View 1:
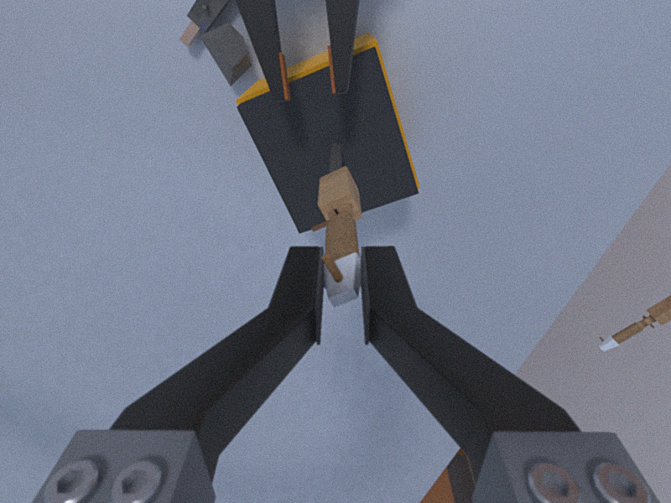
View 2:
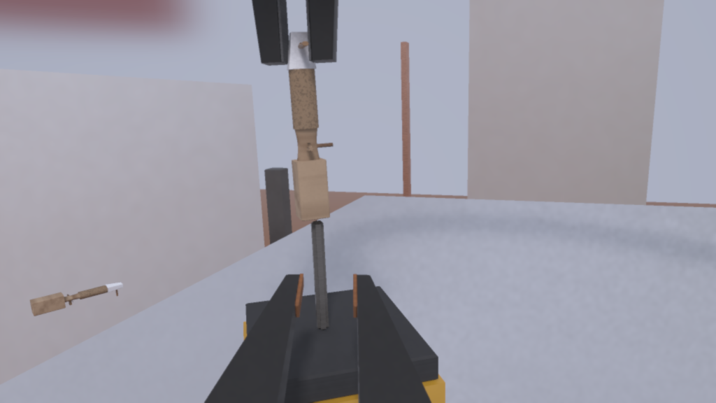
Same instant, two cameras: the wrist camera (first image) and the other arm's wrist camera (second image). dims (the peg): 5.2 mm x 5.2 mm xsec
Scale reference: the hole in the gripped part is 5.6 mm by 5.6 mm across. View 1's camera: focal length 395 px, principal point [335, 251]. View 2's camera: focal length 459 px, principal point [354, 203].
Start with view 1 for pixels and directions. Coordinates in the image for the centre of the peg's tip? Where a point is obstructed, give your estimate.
[335, 183]
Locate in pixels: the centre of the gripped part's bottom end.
[339, 184]
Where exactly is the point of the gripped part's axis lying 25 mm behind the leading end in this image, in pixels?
[340, 210]
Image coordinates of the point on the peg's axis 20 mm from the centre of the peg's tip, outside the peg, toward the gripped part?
[334, 203]
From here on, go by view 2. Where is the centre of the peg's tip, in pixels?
[316, 220]
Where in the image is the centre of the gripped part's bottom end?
[312, 216]
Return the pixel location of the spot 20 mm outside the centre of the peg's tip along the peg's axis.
[314, 175]
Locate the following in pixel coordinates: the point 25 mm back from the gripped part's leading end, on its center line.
[308, 159]
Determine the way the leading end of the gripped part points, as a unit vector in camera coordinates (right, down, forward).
[0.06, 0.98, 0.20]
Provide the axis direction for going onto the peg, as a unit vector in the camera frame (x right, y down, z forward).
[0.04, 0.98, 0.20]
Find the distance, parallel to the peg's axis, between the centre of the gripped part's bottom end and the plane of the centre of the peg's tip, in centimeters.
0.18 cm
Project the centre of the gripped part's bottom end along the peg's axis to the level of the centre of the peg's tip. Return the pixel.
[313, 220]
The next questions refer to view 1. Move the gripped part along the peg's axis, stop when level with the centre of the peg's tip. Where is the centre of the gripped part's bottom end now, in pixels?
[339, 183]
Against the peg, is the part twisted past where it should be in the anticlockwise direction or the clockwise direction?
anticlockwise
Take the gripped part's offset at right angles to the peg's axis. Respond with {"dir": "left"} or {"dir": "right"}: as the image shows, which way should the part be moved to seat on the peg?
{"dir": "left"}
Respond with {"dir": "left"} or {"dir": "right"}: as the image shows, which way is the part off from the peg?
{"dir": "right"}
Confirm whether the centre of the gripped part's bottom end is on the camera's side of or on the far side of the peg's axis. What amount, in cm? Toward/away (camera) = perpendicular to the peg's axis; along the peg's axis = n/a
0.00 cm
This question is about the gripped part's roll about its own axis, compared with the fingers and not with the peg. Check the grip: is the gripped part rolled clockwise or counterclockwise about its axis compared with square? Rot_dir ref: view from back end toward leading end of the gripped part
counterclockwise
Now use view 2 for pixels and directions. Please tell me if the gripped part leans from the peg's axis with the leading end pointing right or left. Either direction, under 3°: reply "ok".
ok
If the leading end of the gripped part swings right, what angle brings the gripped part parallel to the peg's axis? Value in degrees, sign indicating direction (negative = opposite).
-1
